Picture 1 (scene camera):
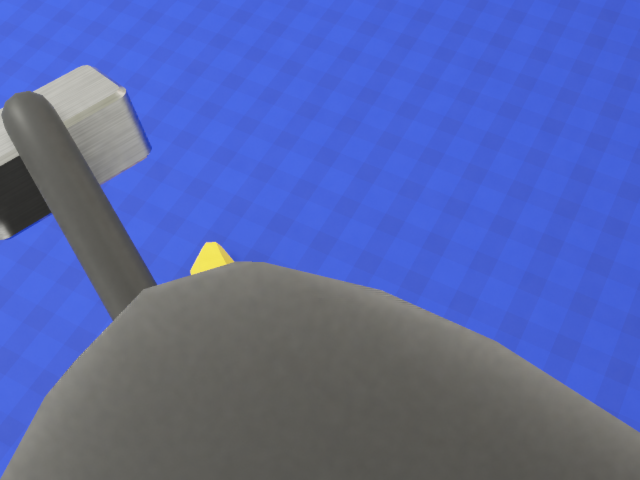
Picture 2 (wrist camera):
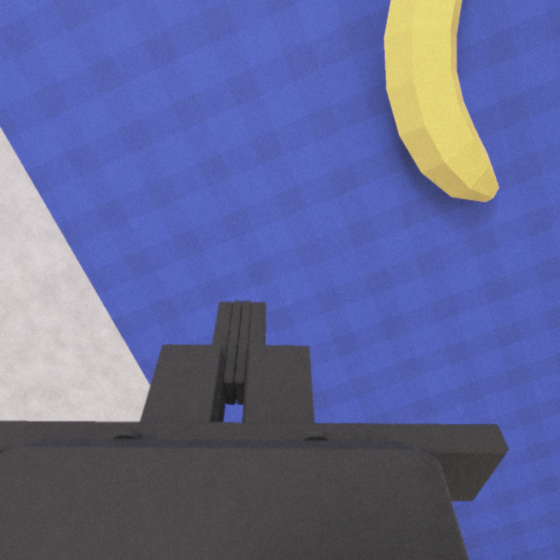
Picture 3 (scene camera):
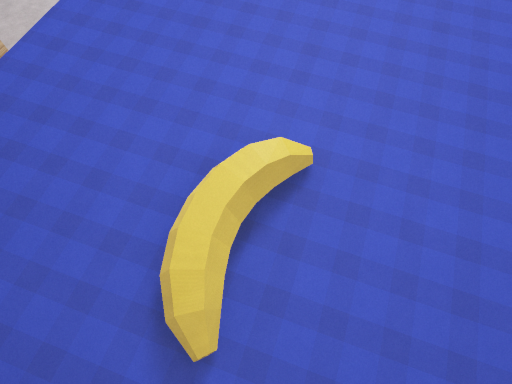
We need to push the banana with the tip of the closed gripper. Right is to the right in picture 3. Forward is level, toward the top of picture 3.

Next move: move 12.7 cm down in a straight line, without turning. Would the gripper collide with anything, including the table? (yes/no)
yes
